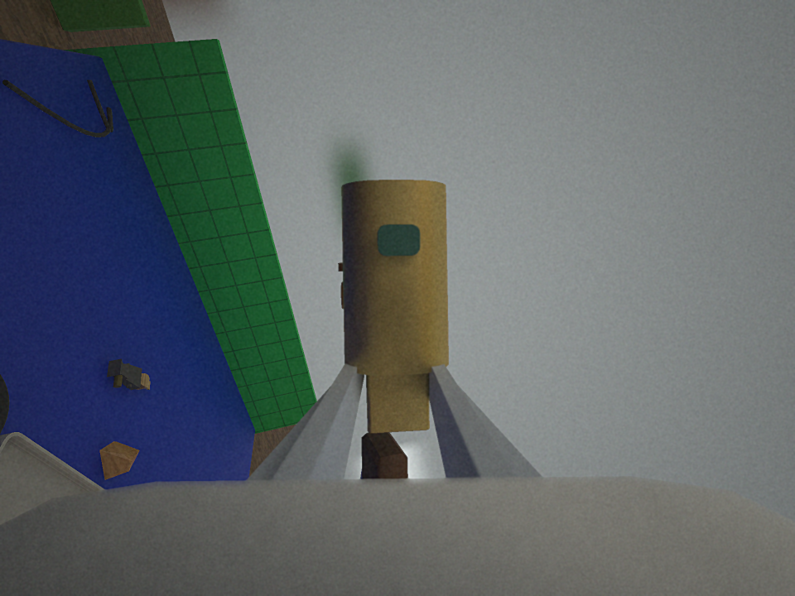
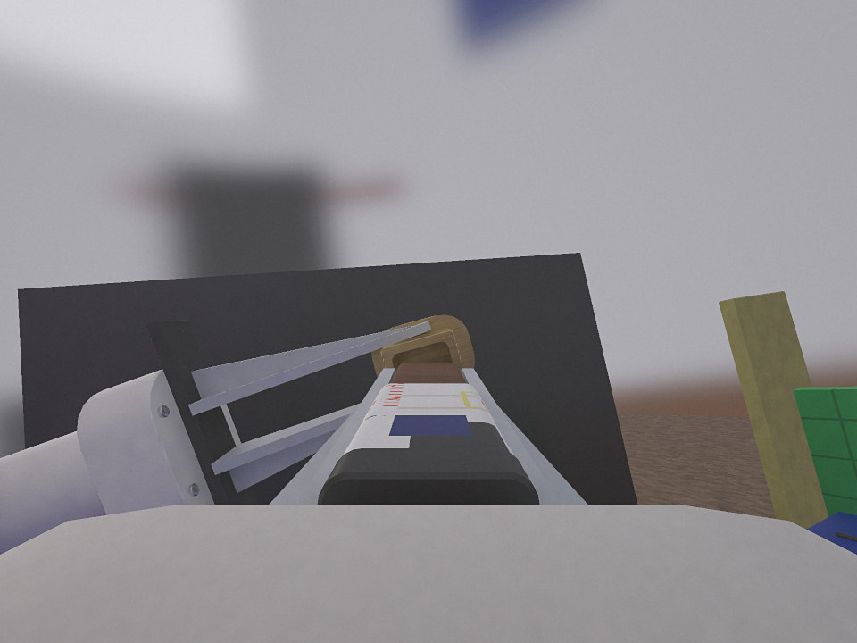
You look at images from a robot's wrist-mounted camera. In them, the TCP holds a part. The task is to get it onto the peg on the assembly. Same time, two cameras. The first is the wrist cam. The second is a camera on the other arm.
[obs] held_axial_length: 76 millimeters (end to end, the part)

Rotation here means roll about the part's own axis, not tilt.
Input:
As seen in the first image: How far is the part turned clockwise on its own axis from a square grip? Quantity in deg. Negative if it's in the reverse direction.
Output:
-4

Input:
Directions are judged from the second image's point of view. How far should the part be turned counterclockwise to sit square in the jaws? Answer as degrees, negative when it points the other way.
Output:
4

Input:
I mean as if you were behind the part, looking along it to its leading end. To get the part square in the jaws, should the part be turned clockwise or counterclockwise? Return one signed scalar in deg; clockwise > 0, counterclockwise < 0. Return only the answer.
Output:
4

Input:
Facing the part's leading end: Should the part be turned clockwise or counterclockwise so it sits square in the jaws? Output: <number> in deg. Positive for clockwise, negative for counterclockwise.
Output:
-4
